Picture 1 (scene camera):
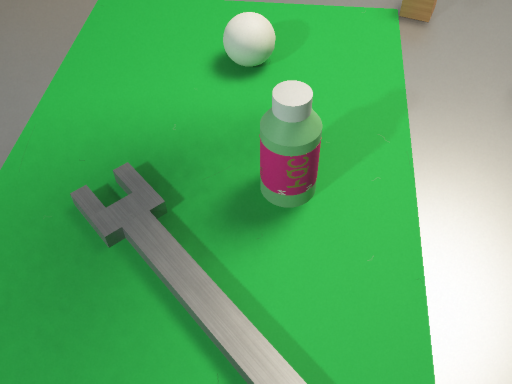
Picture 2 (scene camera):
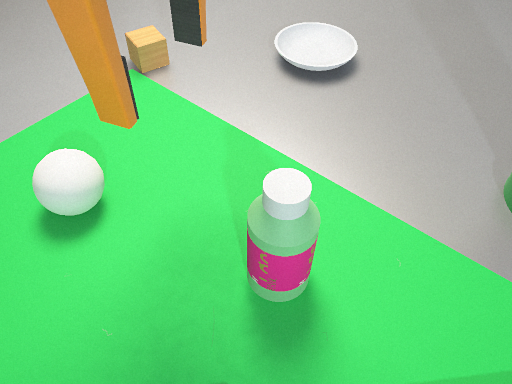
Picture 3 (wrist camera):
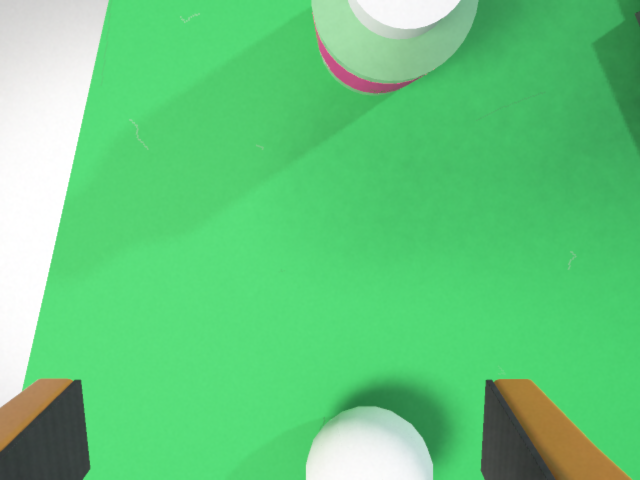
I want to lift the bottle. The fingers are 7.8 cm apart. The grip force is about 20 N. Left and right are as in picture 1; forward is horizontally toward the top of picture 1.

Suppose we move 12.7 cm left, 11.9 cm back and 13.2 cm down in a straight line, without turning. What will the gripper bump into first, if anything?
The wrench
